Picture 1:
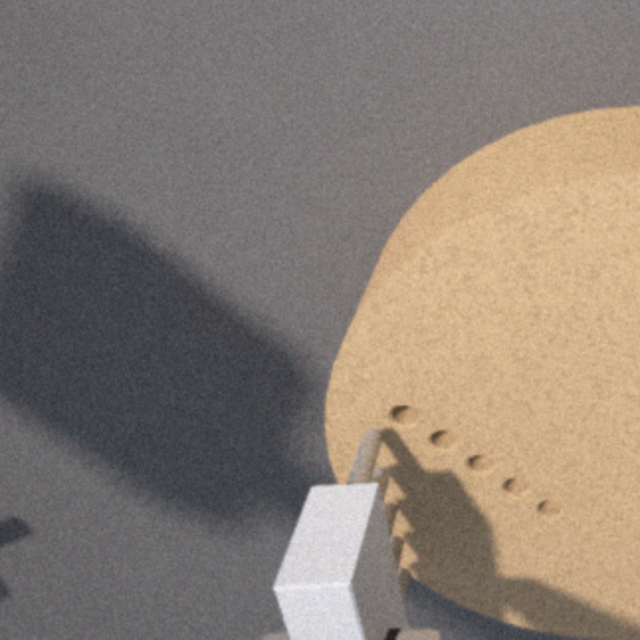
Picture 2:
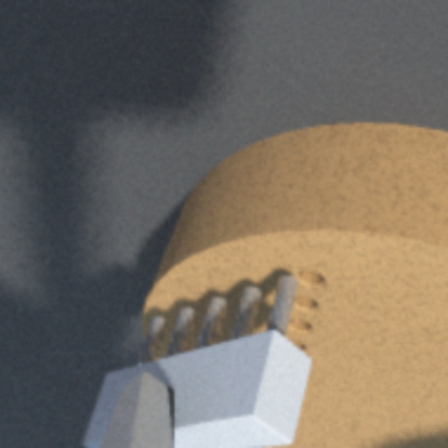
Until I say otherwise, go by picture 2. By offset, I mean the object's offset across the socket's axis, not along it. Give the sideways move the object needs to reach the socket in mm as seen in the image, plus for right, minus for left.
+14.9 mm

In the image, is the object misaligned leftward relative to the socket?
Yes

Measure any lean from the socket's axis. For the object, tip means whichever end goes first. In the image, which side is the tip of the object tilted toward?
Left

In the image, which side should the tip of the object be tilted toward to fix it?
Right

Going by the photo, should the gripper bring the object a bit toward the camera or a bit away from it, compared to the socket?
A bit away from the camera, 6.0 mm.

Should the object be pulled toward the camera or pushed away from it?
pushed

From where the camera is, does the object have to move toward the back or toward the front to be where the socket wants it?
back

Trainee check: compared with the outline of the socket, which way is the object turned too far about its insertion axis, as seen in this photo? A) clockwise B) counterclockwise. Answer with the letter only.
A

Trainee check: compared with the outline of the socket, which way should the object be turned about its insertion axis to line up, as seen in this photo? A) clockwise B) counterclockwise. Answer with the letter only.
B
